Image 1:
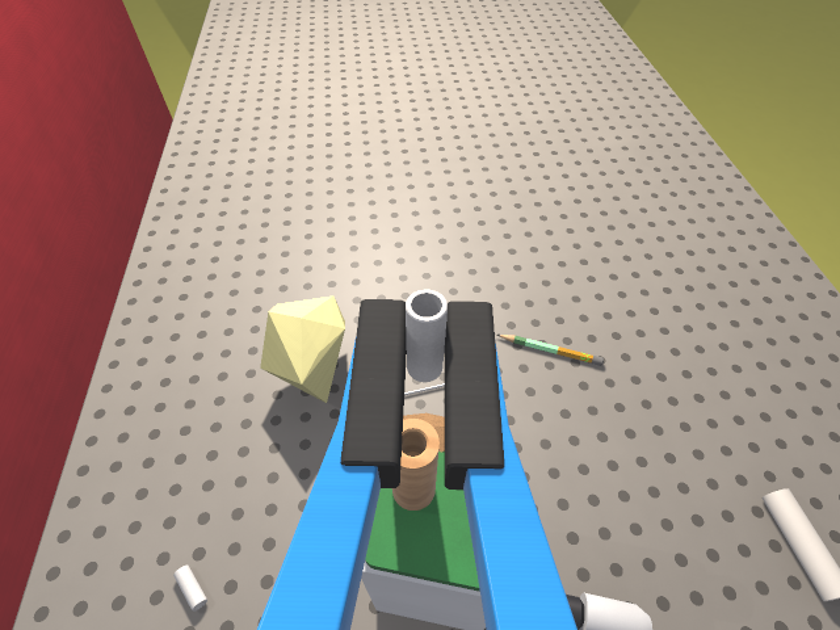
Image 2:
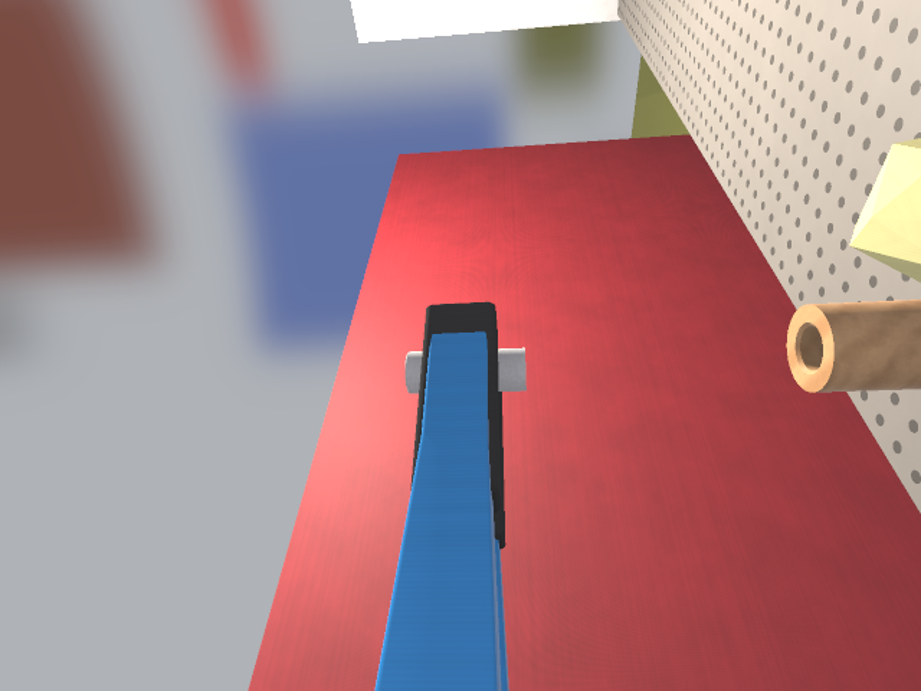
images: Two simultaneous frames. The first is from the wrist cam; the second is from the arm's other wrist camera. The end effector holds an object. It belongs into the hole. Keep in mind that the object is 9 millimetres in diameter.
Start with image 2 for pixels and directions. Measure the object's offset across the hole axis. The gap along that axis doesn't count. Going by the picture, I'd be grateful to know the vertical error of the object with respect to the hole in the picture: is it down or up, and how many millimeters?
Down, 2.3 mm
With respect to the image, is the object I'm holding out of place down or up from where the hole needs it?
down
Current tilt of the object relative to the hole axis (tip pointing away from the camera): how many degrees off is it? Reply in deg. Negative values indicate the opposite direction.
0
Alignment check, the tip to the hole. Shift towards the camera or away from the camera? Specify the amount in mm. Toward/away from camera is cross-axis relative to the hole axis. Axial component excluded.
Away, 5.9 mm
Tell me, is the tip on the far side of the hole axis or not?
No
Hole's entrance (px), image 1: (413, 442)
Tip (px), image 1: (424, 366)
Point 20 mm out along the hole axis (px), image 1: (412, 417)
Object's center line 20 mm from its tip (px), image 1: (426, 318)
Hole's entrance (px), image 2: (808, 348)
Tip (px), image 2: (525, 369)
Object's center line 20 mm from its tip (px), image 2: (430, 372)
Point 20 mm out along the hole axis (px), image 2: (710, 352)
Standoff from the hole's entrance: 59.7 mm
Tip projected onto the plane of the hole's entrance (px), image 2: (824, 358)
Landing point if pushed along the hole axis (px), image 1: (422, 457)
